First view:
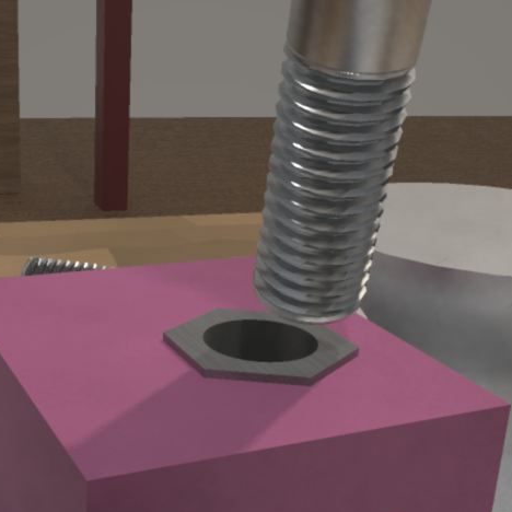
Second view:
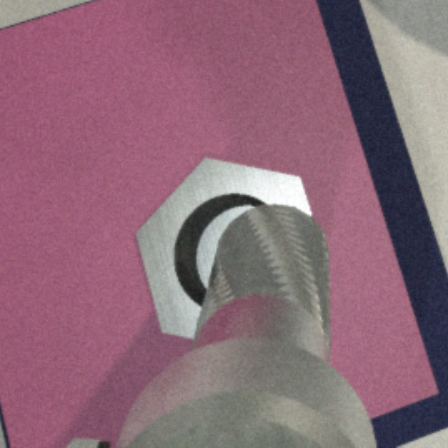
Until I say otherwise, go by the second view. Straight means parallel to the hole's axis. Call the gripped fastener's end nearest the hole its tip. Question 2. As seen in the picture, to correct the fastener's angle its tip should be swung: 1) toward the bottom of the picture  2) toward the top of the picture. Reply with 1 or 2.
1

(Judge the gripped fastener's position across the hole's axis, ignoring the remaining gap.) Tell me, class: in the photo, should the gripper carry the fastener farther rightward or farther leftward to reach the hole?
It should carry it farther leftward.

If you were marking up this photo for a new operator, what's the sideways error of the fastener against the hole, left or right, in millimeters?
Right, 7 mm

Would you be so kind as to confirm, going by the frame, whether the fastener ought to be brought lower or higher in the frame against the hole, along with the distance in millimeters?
Higher, 1 mm

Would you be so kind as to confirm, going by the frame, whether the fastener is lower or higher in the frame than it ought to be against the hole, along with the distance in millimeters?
Lower, 1 mm

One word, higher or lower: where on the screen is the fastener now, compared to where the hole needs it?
lower
